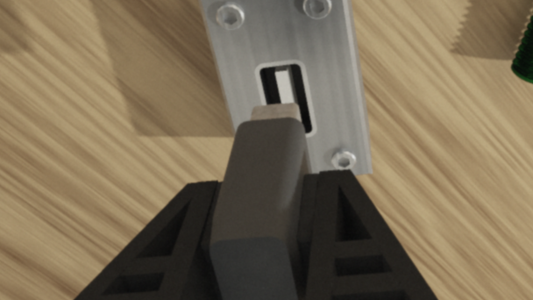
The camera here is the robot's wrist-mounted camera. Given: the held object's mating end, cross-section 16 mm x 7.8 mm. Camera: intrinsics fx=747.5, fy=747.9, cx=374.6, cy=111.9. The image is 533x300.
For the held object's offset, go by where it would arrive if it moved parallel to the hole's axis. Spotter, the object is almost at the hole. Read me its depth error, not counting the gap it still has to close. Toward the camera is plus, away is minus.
+4.8 mm
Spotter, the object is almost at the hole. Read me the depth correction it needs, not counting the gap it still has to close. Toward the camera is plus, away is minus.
-4.8 mm
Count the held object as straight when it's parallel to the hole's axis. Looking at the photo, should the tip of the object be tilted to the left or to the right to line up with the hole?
To the left.
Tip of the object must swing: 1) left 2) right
1
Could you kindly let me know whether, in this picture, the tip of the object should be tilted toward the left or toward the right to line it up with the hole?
The tip should be tilted toward the left.
